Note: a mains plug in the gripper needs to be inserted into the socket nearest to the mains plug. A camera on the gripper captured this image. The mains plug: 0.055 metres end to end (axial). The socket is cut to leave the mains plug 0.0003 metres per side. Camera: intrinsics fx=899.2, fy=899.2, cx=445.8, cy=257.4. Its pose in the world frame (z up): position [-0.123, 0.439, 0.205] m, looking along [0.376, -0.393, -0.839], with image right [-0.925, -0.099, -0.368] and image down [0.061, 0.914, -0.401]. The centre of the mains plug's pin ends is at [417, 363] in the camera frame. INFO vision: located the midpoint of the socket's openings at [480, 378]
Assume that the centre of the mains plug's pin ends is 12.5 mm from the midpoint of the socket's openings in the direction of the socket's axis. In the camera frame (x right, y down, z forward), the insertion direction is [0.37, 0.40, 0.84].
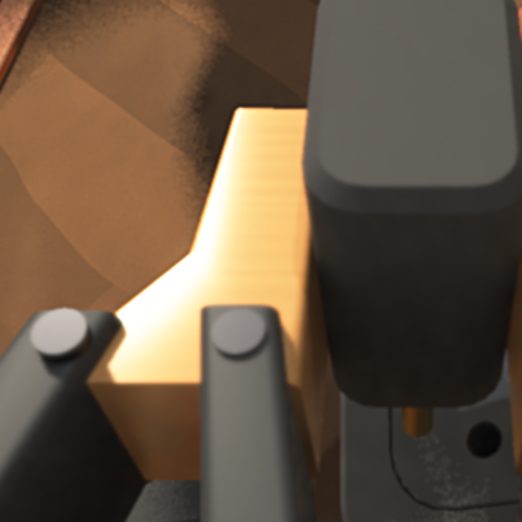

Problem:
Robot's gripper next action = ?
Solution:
Swing the mains plug's tail end 23 degrees left and 11 degrees down in the image, pivoting on its leading end. Move the mains plug 5 mm right and 1 mm up in the image. Then push it straight in.

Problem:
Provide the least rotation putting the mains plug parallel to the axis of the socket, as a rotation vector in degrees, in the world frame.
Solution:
[-14, 22, 0]

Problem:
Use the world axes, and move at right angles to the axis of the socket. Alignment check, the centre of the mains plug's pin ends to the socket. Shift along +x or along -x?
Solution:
-x

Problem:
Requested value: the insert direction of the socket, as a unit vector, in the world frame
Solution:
[0.00, 0.00, -1.00]

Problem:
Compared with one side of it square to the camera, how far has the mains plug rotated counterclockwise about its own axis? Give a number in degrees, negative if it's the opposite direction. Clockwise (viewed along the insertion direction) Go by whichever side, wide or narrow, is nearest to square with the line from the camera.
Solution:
0

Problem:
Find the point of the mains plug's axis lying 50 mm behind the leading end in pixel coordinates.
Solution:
[418, 107]

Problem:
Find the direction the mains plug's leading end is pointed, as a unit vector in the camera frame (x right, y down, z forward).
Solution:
[-0.03, 0.60, 0.80]

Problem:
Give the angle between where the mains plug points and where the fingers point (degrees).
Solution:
90 degrees

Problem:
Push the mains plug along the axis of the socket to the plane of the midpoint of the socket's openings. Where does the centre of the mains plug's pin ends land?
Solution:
[449, 388]

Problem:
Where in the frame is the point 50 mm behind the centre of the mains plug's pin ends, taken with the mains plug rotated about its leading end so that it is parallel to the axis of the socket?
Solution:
[212, 206]
